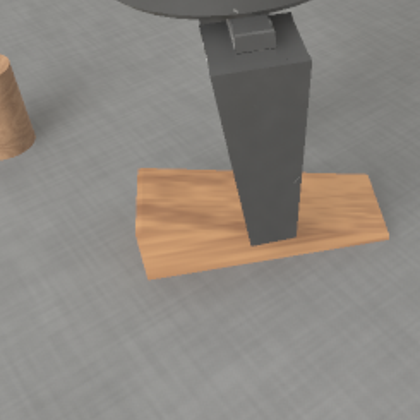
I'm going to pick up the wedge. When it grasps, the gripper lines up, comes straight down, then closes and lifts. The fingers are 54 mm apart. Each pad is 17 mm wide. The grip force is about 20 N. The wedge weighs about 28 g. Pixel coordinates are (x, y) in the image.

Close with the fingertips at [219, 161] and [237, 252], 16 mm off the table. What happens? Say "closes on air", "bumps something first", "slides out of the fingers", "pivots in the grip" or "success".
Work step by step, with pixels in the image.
Way in: clear.
The fingers overlap it by 3 mm from their tips.
Width at the pads: 37 mm
Once gripped, the pads press on it about 5° from head-on.
Weight: about 28 g
Center of mass: [233, 216], 4 mm horizontally from the middle of where it's gripped
The pads can hold that.
Answer: success
